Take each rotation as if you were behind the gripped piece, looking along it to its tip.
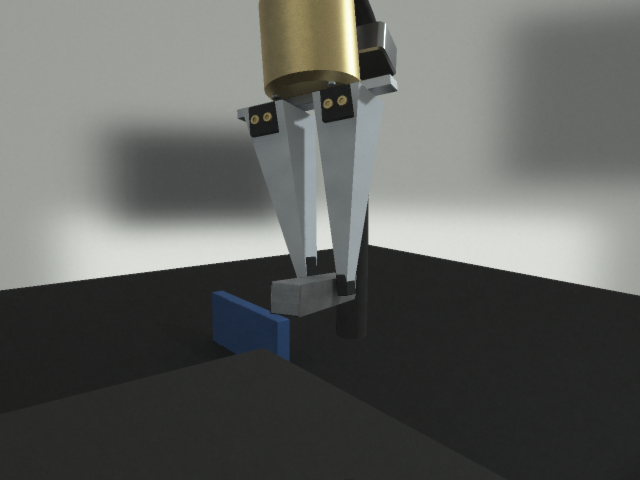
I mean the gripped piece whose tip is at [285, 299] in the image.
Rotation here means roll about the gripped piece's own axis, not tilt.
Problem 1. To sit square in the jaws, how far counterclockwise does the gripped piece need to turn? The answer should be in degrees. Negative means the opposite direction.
-9
